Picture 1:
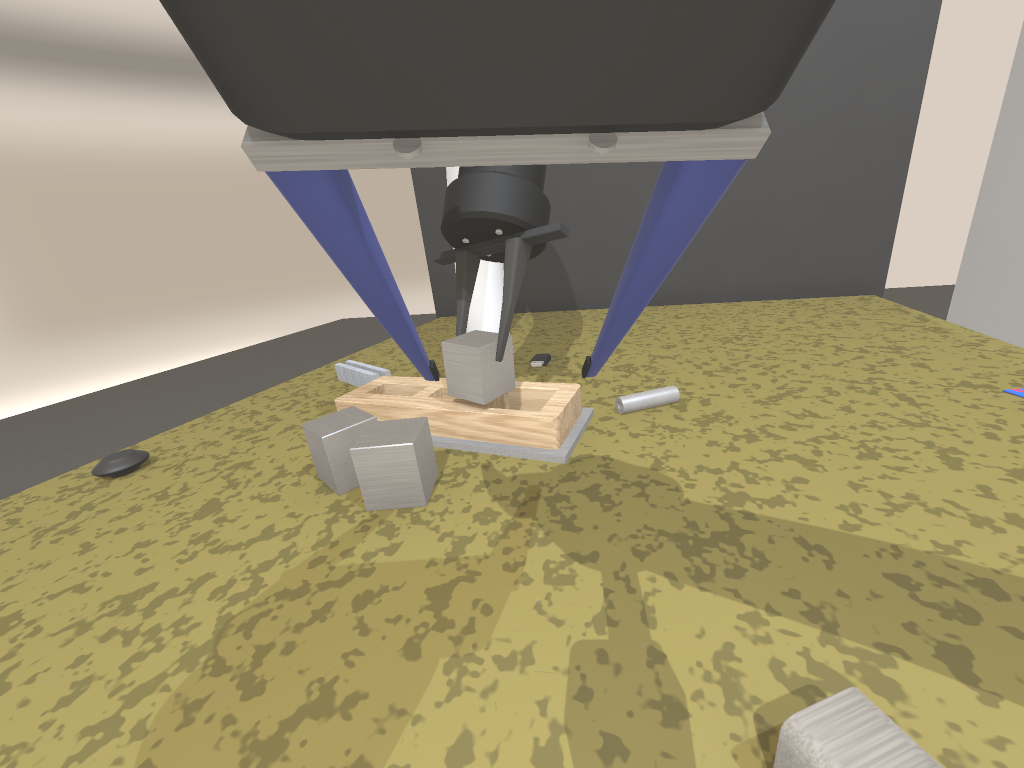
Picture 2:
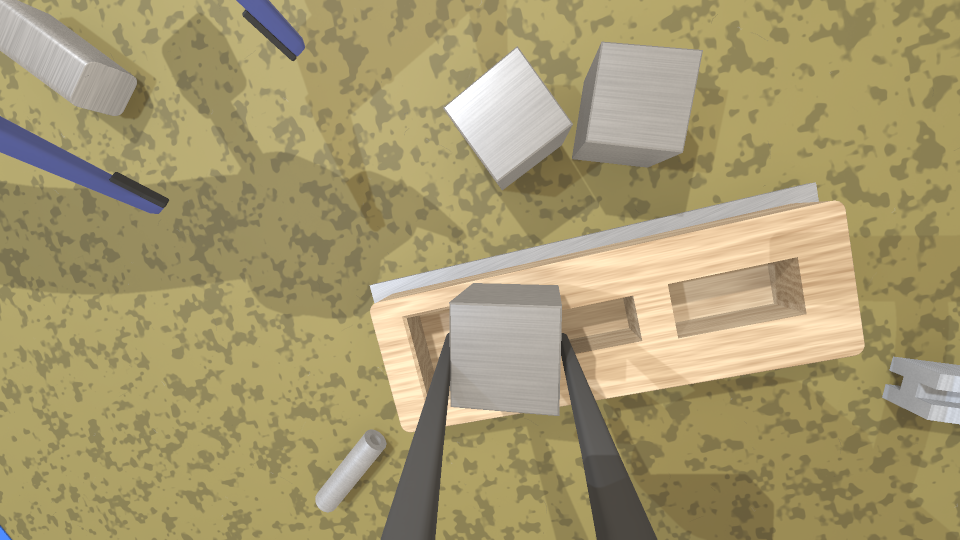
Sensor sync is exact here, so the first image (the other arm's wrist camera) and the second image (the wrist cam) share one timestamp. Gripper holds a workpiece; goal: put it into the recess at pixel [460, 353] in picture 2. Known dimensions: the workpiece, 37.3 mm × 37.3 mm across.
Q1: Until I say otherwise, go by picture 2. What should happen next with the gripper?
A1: Swing the workpiece's tail end 3.7° right, pivoting on its leading end. Twist it 13.5° counterclockwise, as seen from its tail end. Shift the workpiece 2.00 cm left and 2.28 cm away from the camera. Then push it straight in.
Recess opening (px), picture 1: [521, 397]
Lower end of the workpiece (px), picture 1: [482, 391]
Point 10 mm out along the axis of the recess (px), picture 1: [520, 385]
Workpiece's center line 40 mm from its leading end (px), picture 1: [477, 342]
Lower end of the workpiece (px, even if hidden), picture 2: [514, 325]
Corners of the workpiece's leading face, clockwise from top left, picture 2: [474, 284], [556, 286], [555, 366], [475, 361]
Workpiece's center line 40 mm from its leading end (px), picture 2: [504, 356]
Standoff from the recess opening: 0.69 cm
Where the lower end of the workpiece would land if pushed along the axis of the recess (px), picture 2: [514, 321]
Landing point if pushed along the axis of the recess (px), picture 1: [483, 400]
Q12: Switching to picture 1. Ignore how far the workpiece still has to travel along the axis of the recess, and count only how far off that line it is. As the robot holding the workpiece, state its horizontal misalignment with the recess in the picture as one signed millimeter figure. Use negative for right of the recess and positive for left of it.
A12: +30.0 mm
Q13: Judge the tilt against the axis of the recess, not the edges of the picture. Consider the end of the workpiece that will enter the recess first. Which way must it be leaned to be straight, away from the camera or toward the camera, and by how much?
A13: Toward the camera, 2.7°
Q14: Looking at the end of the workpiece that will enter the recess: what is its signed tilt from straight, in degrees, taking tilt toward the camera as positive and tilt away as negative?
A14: -2.7°
